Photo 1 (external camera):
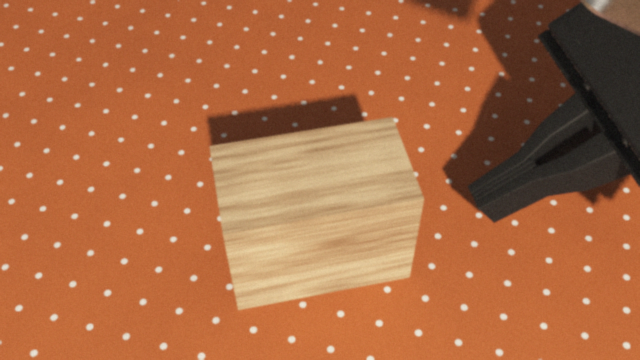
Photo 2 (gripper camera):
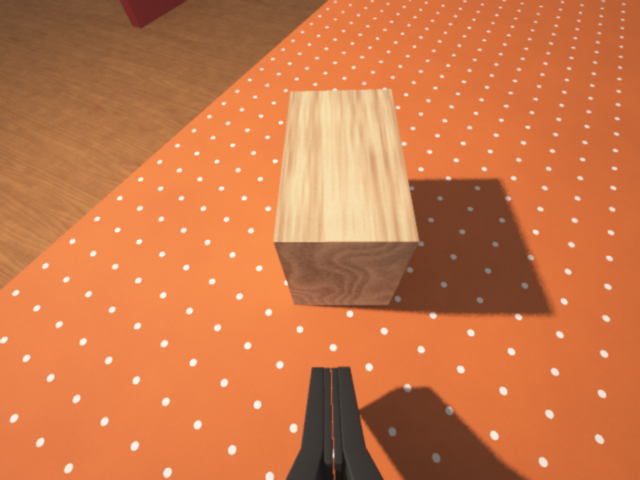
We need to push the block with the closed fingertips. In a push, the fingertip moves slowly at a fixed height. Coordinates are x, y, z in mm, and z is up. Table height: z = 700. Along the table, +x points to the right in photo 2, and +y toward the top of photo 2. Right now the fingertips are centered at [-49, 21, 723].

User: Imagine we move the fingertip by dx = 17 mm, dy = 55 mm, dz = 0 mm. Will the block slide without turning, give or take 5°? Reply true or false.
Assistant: false

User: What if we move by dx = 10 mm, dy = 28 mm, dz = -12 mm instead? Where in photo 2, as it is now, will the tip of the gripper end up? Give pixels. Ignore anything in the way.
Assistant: [352, 320]

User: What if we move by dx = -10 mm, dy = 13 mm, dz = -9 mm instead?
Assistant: [308, 354]
